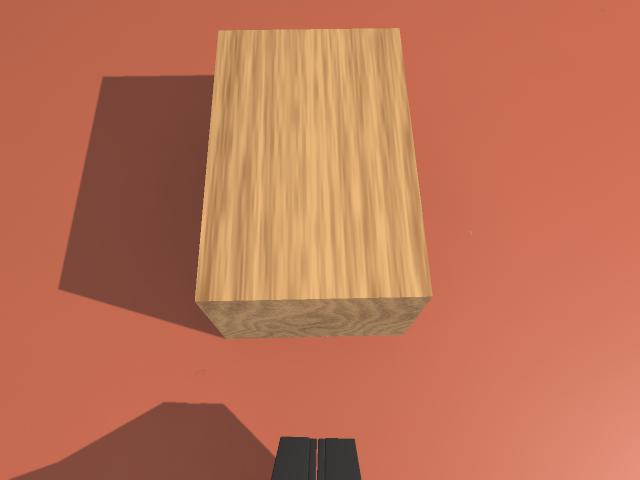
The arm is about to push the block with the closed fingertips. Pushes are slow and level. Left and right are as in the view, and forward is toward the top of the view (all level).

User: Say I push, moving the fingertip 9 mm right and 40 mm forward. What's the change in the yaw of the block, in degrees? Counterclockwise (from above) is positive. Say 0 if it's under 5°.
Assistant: 7
